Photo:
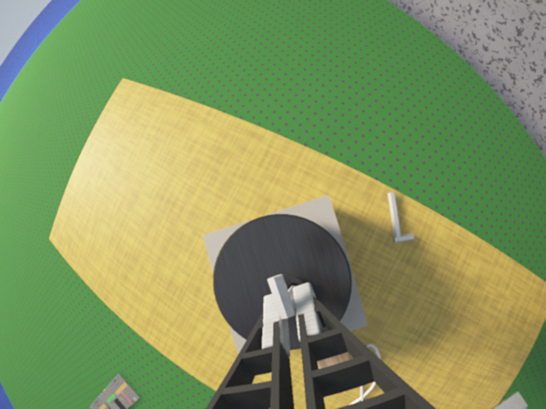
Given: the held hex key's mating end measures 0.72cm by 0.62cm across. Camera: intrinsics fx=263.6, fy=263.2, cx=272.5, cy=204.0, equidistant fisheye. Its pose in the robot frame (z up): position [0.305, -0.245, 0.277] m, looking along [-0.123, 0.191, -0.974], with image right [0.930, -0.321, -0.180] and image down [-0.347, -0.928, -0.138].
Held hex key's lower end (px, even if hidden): (294,291)
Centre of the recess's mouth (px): (294,288)
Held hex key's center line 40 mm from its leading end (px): (286,307)
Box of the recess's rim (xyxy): [288, 282, 300, 294]
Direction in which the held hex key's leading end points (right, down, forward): [0.17, 0.14, 0.98]

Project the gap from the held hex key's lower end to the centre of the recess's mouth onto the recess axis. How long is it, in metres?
Hard to tell from nearly end-on: probably 0.0000 to 0.0100 m. A look from the side would help.
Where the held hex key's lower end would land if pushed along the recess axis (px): (295,289)

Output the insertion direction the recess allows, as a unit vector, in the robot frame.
[0.00, 0.00, -1.00]

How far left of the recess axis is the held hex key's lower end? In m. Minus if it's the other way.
-0.0008

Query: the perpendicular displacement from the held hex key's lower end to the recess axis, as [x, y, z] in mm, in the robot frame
[-0.6, 0.7, 0.0]

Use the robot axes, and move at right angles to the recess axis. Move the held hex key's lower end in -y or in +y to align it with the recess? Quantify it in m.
+y, 0.0007 m

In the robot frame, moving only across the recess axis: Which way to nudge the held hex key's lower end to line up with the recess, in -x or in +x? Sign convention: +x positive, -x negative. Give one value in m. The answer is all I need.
-0.0006

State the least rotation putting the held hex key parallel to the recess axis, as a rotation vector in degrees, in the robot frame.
[0, -1, 0]
